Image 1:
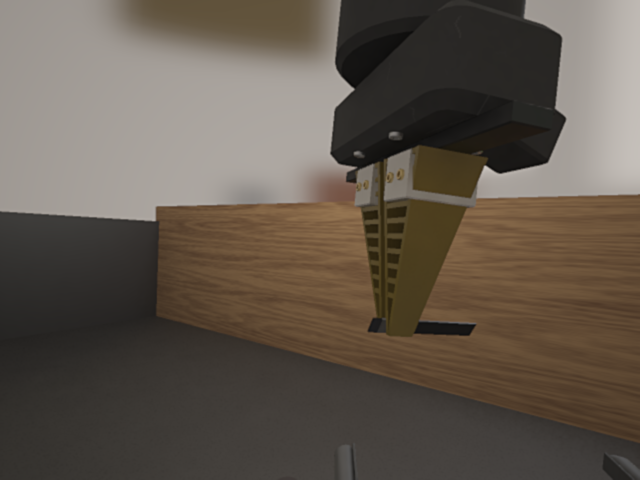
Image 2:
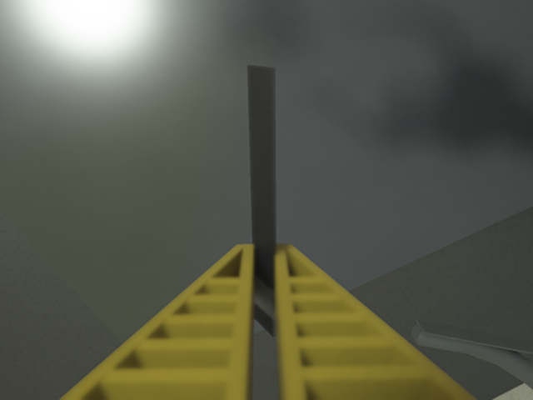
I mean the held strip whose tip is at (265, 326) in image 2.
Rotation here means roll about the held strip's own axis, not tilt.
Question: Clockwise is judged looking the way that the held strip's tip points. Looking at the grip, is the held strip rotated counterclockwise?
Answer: yes
